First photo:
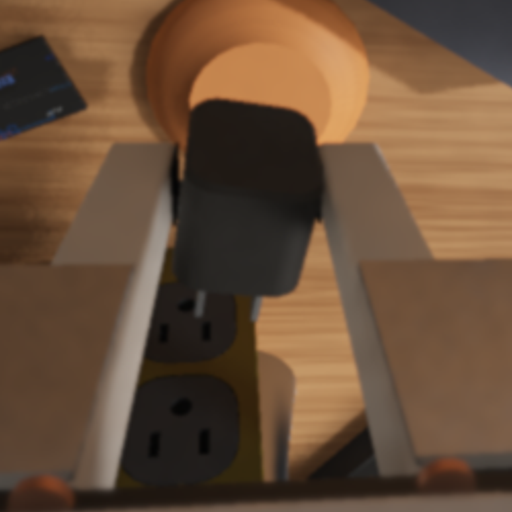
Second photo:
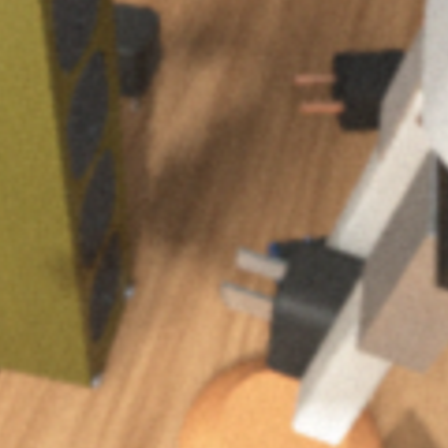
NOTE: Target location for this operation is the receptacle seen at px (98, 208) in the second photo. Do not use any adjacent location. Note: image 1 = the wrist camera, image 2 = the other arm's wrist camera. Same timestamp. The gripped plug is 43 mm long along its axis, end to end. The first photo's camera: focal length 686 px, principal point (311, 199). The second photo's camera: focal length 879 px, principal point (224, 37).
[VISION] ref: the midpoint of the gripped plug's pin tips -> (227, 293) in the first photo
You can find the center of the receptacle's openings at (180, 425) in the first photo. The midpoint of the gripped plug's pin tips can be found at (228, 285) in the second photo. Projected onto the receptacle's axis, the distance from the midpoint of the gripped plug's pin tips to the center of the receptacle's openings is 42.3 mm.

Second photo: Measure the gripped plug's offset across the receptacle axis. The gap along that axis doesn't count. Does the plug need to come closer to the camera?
No.
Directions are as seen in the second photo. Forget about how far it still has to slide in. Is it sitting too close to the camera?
Yes
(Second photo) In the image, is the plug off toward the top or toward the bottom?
Bottom
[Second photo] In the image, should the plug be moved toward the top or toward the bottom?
Top
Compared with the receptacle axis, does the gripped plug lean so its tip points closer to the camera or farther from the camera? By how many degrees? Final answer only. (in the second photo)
farther, 6°
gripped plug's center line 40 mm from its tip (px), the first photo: (253, 153)
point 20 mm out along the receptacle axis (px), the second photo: (164, 220)
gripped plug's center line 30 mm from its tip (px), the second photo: (332, 319)
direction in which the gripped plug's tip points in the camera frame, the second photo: [-0.93, -0.24, 0.27]
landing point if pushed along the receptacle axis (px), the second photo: (85, 257)
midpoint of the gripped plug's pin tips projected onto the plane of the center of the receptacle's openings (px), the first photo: (230, 403)
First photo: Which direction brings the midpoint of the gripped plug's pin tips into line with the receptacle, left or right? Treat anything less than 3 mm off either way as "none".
left
